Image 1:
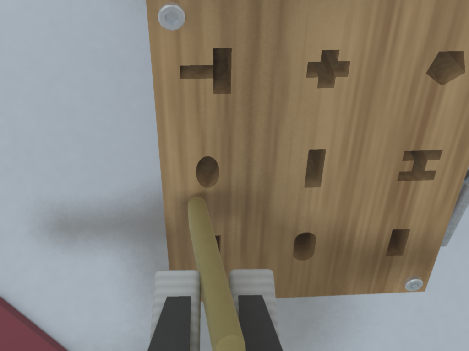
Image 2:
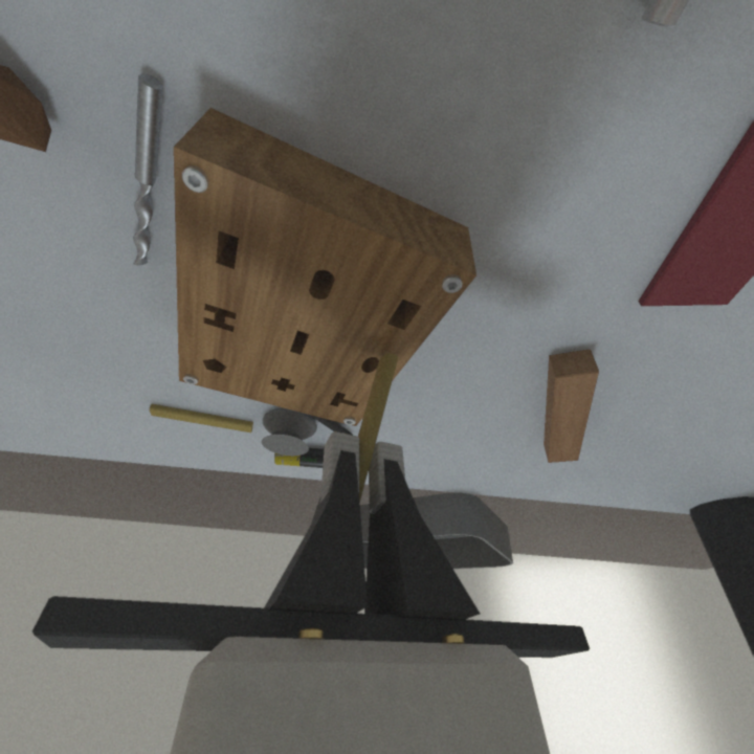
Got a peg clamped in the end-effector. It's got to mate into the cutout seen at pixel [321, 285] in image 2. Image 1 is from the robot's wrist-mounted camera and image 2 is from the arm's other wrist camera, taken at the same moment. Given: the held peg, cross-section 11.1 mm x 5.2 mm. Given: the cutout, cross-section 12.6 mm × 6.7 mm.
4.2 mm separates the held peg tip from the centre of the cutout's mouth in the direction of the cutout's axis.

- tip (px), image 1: (197, 214)
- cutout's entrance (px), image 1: (304, 246)
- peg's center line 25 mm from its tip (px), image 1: (207, 256)
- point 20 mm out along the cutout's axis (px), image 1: (316, 297)
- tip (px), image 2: (388, 358)
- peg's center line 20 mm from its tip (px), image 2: (375, 406)
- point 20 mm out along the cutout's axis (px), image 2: (311, 329)
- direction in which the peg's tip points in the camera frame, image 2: [0.26, -0.90, 0.36]
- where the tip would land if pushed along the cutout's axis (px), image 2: (389, 350)
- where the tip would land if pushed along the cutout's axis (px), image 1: (197, 204)
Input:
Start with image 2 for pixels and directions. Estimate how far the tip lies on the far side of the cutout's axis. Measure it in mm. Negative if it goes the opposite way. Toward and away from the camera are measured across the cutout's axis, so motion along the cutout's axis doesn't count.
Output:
+27.5
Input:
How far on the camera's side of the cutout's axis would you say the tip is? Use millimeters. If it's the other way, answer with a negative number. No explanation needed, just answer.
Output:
-27.5
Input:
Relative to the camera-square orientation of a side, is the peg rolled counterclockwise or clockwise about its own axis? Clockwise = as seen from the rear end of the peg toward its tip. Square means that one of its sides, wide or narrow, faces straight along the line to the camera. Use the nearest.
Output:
clockwise
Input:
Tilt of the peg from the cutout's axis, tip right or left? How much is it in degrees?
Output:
right, 10°
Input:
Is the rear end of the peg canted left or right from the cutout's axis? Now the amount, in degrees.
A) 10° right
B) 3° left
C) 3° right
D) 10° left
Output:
D
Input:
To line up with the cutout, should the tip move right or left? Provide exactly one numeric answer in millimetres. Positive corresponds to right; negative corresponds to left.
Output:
-26.7
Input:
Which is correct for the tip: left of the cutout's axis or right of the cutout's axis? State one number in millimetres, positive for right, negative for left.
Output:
+26.7
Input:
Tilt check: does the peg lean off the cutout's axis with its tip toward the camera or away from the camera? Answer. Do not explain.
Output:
toward
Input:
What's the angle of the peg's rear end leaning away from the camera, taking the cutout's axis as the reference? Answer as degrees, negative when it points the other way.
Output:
+17
